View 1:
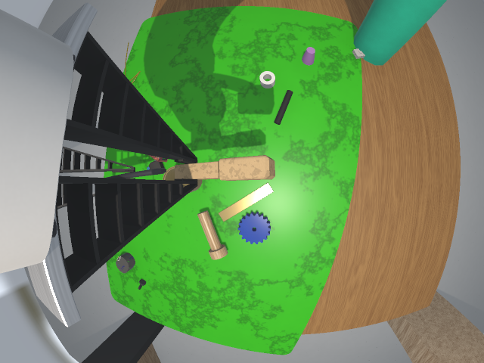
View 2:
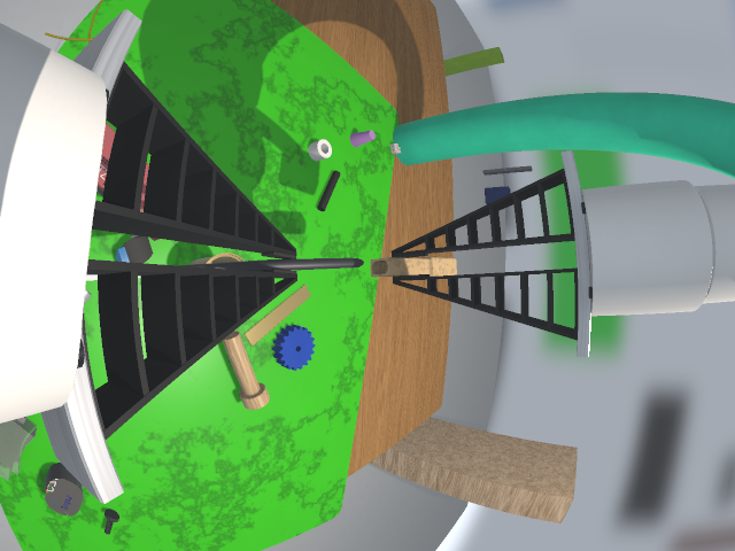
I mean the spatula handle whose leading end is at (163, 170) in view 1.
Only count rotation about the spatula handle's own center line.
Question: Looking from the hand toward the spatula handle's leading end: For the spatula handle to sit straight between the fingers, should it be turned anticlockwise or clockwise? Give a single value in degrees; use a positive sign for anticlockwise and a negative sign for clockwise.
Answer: 7.7
